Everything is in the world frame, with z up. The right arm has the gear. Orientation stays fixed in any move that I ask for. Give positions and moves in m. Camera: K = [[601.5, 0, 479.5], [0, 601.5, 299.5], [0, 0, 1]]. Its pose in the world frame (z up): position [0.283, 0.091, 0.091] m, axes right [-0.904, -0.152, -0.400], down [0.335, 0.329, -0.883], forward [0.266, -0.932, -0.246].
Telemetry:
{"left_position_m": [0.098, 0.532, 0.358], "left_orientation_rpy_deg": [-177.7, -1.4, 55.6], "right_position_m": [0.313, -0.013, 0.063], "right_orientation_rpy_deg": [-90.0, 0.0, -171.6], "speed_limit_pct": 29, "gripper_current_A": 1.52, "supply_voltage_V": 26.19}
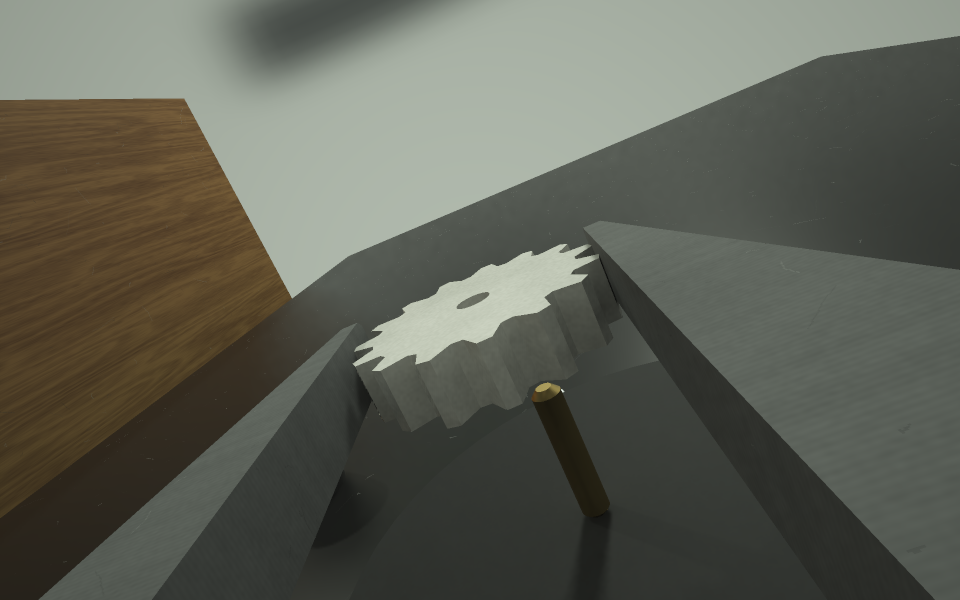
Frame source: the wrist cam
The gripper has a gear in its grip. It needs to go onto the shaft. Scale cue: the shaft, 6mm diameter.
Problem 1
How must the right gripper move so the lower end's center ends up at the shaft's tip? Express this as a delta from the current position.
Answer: [-0.003, -0.007, -0.012]
